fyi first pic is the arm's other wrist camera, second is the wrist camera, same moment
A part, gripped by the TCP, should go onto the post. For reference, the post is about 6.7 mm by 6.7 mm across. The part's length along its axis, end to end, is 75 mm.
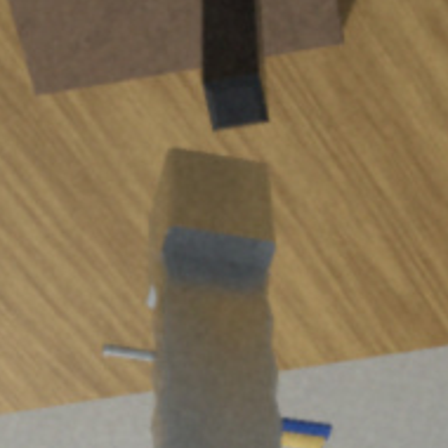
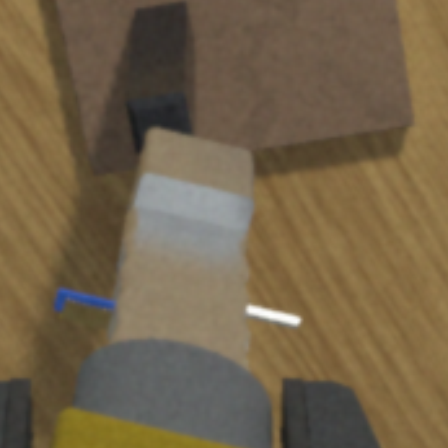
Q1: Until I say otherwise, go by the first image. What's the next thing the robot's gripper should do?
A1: Tilt the part's tail end 4° to the near side, pivoting on its leading end. Roll it 24° counterclockwise, as seen from its tail end. Move the part 3 mm right and 1 mm to the near side. Then push it straight on.
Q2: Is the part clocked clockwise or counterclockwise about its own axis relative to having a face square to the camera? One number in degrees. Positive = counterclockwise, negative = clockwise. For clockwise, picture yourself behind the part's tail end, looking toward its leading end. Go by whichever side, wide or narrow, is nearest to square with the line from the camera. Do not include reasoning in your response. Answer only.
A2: -15
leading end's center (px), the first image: (207,193)
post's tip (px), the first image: (236,106)
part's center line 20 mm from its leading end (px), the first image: (212,321)
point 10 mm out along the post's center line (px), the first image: (237,153)
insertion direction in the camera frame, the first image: [-0.02, -0.55, 0.84]
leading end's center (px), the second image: (188,187)
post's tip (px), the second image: (159,126)
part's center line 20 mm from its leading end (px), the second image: (183,267)
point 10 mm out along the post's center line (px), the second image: (157,164)
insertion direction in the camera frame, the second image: [0.02, -0.32, 0.95]
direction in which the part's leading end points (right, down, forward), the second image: [0.04, -0.25, 0.97]
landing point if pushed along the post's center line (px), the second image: (190,121)
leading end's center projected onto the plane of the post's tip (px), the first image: (207,112)
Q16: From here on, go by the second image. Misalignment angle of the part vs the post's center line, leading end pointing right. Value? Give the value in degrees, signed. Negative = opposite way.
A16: 1
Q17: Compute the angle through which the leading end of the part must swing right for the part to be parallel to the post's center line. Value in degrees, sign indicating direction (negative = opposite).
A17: -1
